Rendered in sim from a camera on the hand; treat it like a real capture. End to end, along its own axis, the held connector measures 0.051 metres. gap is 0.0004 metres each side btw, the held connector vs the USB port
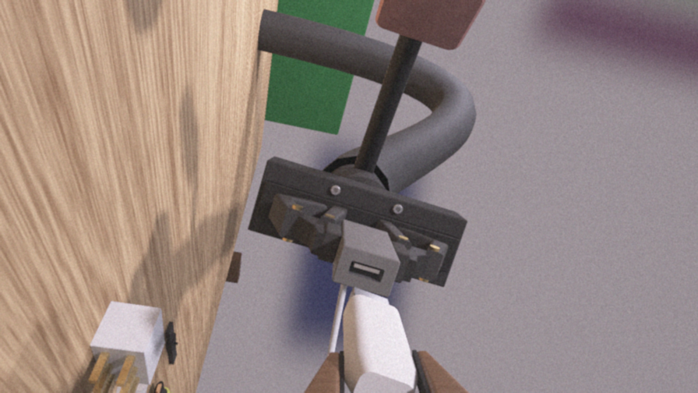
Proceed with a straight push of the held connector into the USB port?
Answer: Not yet. Roll the held connector 4° counterclockwise, as seen from its tail end. Shift the held connector 0.9 mm right and 1.7 mm toward the camera. Then push it straight in.

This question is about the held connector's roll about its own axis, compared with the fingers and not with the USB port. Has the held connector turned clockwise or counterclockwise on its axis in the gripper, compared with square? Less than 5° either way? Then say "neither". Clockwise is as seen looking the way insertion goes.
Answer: Clockwise

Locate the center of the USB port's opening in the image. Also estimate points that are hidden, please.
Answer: x=366, y=271

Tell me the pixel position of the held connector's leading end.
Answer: x=368, y=299

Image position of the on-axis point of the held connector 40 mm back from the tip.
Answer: x=379, y=366

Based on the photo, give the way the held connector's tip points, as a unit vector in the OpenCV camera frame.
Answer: [-0.02, -0.16, 0.99]

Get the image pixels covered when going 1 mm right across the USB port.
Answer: 2.7

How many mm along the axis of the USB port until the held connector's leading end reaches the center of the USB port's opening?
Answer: 21.2 mm

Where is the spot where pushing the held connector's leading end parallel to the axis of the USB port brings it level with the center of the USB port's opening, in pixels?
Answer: x=364, y=276
